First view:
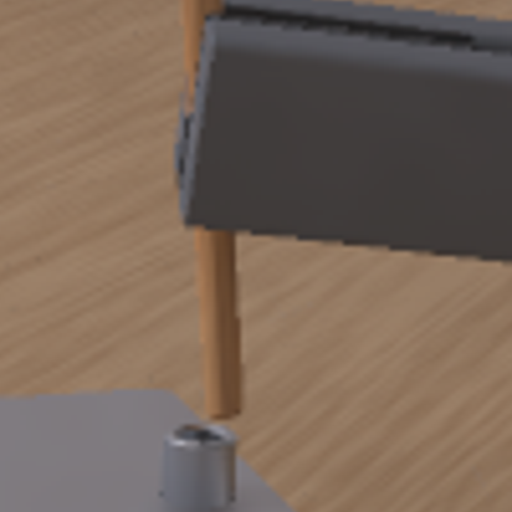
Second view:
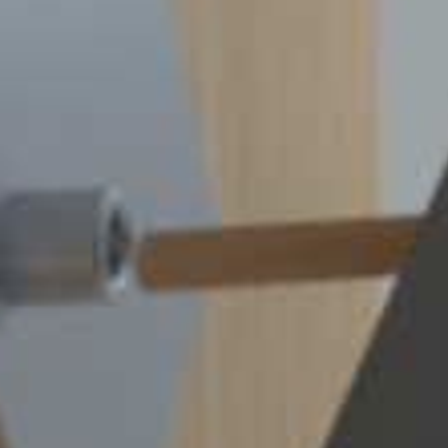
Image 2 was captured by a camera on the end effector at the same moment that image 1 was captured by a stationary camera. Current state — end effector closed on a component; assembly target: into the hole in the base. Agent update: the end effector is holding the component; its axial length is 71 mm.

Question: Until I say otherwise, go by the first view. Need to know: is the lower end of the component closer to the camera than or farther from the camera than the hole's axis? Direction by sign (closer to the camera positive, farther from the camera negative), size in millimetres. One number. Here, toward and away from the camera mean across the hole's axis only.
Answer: -0.2

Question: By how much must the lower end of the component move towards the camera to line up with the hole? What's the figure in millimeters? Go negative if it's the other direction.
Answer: 0.2

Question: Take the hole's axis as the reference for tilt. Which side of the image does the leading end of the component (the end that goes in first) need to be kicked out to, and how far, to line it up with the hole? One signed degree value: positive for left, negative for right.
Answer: 7°

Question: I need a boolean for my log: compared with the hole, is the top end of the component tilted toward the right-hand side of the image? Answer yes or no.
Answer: no
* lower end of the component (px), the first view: [224, 416]
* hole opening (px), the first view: [200, 433]
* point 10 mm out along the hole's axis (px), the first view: [205, 355]
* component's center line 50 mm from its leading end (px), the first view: [203, 27]
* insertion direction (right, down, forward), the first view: [-0.07, 0.99, 0.08]
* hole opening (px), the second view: [119, 245]
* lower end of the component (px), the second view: [137, 263]
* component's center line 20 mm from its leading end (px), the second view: [397, 245]
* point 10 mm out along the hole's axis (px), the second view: [246, 243]
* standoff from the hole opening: 2.3 mm
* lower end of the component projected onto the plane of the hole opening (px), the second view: [108, 263]
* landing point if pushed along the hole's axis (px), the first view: [223, 433]
